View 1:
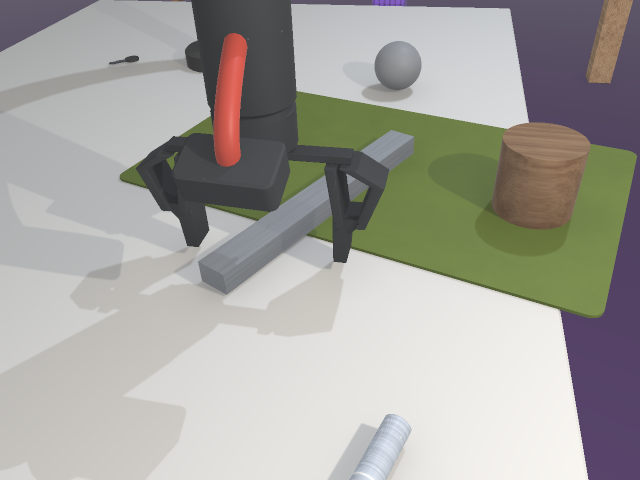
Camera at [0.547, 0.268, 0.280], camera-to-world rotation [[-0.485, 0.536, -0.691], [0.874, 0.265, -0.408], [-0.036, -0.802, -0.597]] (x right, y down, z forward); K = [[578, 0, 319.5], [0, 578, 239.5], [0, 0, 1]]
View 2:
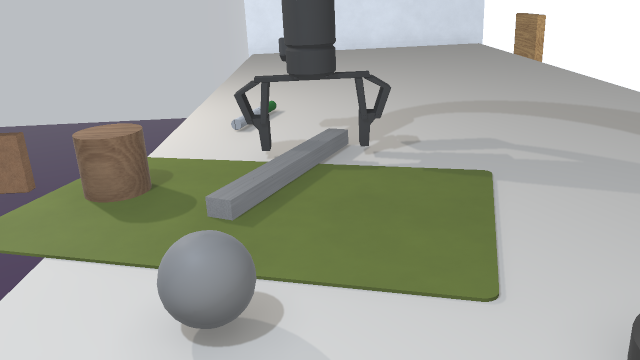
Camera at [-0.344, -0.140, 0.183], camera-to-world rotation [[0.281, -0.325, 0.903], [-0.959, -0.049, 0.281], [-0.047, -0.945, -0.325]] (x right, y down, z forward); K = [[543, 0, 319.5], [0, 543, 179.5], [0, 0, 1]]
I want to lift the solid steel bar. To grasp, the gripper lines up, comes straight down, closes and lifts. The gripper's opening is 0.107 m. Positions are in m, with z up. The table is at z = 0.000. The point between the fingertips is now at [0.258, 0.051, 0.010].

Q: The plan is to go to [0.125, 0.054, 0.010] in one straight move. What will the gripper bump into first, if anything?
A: Nothing
